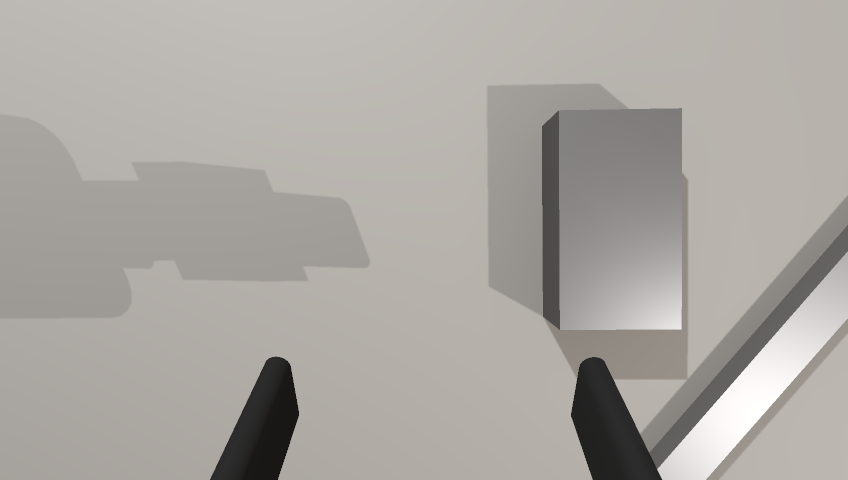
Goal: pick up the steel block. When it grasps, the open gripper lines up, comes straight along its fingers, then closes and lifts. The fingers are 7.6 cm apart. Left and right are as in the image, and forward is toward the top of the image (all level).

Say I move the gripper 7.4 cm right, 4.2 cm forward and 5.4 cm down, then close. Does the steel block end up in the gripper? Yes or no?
Yes

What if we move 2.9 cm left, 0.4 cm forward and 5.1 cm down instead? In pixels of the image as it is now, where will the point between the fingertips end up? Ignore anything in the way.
(358, 333)

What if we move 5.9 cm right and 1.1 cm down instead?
(635, 377)

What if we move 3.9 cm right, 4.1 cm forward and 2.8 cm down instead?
(553, 237)

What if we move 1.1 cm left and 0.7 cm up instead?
(392, 398)

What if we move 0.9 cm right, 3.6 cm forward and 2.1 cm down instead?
(461, 252)

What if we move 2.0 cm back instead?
(434, 461)

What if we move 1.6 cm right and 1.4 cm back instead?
(494, 441)
